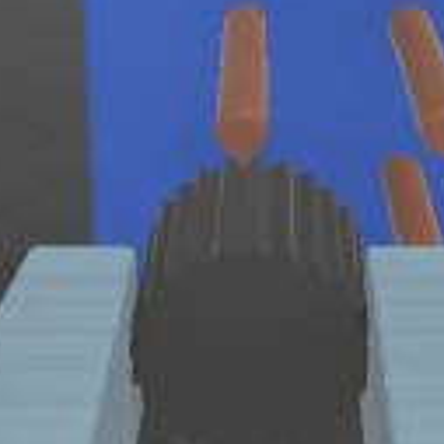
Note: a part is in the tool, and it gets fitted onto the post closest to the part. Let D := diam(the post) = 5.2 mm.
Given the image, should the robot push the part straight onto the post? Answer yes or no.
No. Shift the part 0.0014 m left. Then guide it straight on.
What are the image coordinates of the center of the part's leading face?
x=254, y=253
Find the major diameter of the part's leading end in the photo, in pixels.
198 px
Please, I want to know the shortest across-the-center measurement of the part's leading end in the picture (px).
172 px
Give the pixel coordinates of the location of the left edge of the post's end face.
x=221, y=134
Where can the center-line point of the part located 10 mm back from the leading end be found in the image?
x=252, y=327
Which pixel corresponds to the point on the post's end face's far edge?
x=240, y=152
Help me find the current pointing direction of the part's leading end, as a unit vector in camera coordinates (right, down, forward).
[0.00, -0.33, 0.94]
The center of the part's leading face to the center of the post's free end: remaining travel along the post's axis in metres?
0.0215 m
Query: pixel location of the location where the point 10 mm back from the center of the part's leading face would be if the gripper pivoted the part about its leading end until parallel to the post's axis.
x=254, y=327
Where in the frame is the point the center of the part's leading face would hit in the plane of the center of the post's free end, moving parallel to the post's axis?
x=255, y=137
